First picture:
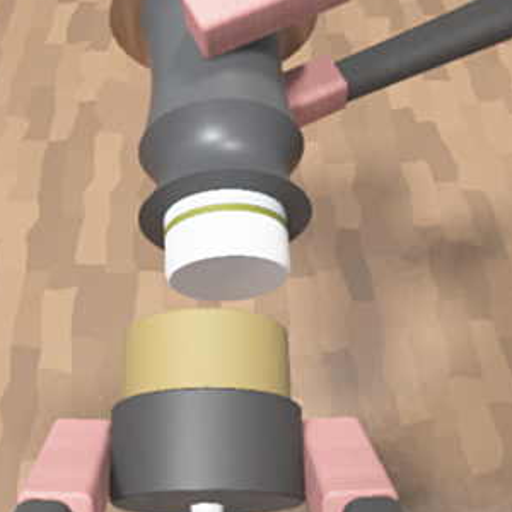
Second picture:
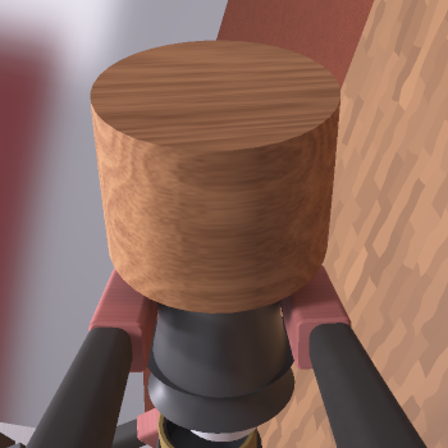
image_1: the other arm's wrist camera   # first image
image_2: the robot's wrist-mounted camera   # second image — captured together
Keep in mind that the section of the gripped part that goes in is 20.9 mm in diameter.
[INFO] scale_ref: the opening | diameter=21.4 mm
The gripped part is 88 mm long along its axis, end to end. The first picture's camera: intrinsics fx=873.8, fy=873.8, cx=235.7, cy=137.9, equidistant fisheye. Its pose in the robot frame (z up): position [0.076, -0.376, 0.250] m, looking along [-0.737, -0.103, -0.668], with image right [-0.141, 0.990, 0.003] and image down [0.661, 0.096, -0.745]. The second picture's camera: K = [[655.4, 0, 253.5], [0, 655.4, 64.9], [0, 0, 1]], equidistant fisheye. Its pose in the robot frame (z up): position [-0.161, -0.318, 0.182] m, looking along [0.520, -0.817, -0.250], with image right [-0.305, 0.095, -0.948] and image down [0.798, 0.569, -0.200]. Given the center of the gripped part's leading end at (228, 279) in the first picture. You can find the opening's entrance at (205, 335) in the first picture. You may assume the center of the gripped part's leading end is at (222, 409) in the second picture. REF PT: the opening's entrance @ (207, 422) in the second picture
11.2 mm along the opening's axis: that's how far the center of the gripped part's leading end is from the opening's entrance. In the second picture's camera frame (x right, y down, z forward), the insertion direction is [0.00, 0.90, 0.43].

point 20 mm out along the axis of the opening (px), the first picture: (205, 222)
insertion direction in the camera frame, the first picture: [0.02, 0.85, -0.52]
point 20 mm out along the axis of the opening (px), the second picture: (203, 378)
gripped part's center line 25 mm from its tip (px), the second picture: (220, 344)
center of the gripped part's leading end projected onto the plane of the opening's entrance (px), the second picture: (223, 432)
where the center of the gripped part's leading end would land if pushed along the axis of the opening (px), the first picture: (229, 342)

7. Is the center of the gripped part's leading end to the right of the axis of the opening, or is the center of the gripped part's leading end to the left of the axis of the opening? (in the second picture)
right

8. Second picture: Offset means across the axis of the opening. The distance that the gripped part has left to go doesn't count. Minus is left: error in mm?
4.1 mm

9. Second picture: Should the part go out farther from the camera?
Yes

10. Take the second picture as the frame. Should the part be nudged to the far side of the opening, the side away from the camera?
Yes

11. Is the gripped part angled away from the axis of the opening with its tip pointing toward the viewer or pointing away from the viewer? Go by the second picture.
toward

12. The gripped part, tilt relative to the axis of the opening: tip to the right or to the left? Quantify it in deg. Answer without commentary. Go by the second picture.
1° left

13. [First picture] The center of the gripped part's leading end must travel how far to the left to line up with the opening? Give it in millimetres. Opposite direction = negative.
3.8
